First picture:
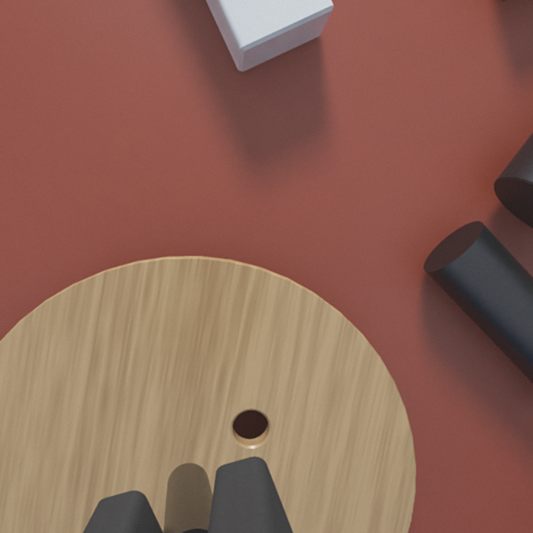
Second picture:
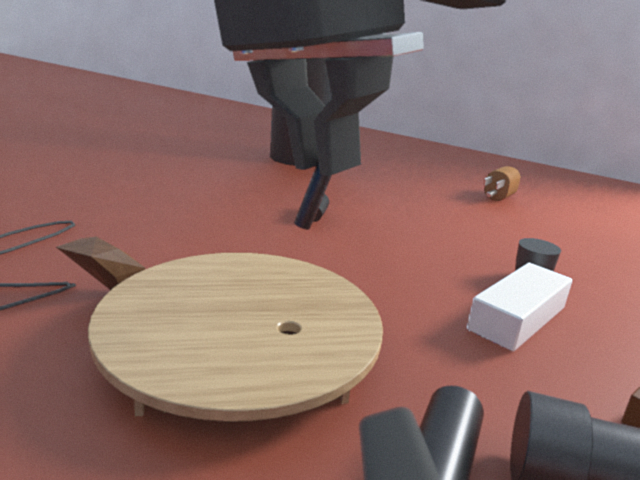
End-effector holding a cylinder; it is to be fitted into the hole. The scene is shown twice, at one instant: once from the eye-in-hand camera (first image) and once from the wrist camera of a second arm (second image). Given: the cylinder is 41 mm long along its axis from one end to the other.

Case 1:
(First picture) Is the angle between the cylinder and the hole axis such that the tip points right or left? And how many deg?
left, 5°
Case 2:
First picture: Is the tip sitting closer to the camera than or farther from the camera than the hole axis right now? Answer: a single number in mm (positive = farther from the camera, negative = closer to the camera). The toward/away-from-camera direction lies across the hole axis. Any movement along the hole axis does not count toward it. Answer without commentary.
-7.4
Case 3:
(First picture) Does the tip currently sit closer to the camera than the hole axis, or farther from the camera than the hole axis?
closer
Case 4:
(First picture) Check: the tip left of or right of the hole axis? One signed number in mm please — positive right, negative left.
-14.5
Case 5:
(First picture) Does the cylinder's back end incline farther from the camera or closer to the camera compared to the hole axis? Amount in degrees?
closer, 15°
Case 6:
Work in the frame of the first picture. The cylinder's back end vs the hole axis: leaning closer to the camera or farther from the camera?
closer
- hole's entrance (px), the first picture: [250, 428]
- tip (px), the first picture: [188, 484]
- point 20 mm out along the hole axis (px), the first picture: [254, 460]
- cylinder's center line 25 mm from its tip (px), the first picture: [191, 523]
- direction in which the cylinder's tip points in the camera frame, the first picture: [-0.17, 0.18, 0.97]
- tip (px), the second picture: [301, 225]
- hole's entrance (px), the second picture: [289, 327]
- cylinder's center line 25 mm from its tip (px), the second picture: [321, 176]
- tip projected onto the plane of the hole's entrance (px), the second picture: [295, 310]
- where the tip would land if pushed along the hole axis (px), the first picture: [200, 404]
